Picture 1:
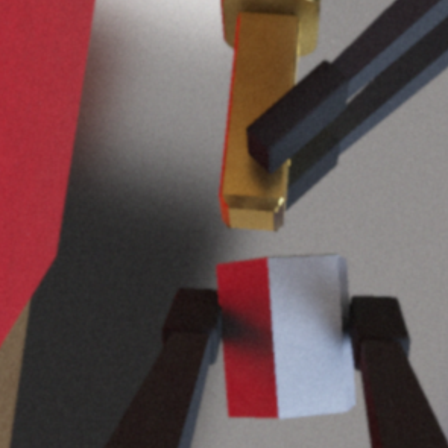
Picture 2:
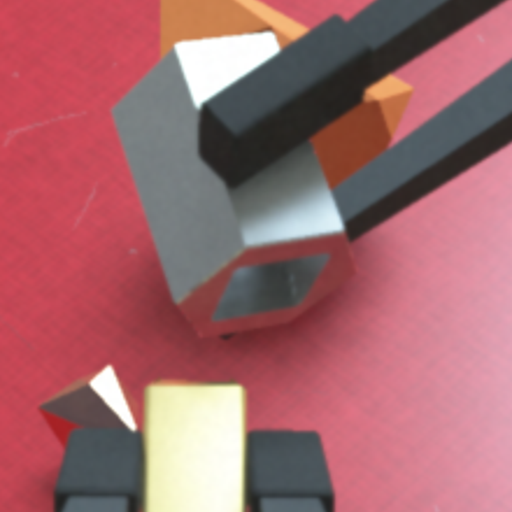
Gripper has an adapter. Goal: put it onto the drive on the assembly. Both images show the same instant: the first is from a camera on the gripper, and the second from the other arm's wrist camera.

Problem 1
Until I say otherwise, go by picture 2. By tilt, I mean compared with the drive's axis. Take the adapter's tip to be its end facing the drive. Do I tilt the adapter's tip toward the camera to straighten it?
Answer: Yes.

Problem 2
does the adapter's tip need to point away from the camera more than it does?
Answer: no

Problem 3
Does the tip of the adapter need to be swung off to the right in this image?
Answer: No.

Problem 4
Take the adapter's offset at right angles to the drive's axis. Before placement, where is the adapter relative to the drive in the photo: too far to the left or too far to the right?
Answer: It's too far to the right.

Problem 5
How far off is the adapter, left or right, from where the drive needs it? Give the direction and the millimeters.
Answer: 9.6 mm right

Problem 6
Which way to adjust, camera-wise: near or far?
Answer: Far.

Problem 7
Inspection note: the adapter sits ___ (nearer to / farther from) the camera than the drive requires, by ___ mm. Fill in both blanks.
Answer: Nearer to, 6.9 mm
